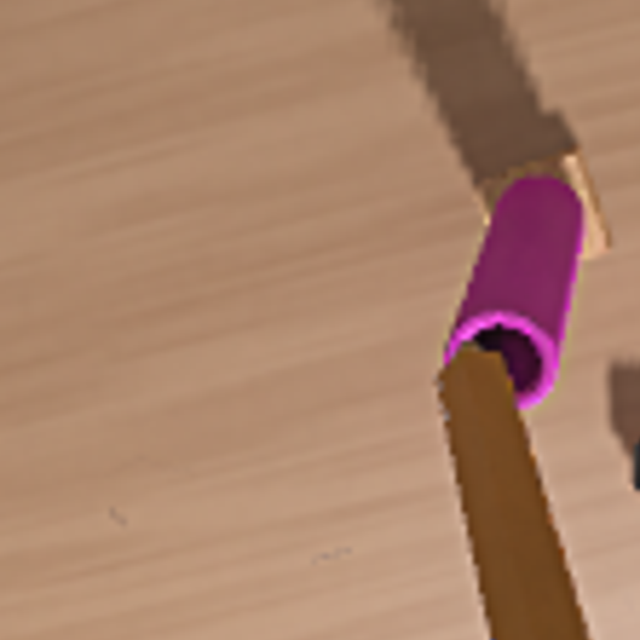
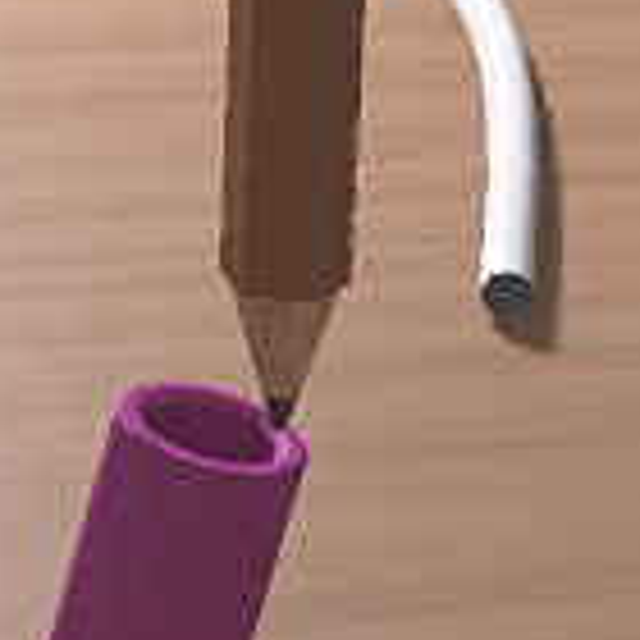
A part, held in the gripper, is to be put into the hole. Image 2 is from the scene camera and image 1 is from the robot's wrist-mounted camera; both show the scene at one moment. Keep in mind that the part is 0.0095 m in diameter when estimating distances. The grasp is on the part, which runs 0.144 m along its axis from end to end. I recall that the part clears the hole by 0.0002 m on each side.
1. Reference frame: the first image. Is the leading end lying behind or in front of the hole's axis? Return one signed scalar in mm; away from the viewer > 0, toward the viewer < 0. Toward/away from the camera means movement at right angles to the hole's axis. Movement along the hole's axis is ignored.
-2
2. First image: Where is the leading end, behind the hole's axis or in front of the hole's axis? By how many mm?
2 mm in front
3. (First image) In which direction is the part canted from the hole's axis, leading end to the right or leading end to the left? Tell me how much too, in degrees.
13 degrees left
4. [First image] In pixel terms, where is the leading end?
(464, 343)
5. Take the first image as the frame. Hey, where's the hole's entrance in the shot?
(500, 362)
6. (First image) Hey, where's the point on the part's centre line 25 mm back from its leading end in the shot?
(487, 433)
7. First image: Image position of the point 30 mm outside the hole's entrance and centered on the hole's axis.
(470, 474)
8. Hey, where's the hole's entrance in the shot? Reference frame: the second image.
(213, 426)
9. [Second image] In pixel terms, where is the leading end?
(279, 427)
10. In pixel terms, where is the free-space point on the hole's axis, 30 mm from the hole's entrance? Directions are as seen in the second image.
(325, 47)
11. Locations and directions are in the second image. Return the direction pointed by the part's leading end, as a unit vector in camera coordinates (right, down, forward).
[-0.04, 0.94, 0.35]
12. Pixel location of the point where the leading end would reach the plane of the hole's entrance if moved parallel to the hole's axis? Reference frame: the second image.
(269, 461)
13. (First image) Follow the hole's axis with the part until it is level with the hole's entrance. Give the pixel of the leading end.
(467, 334)
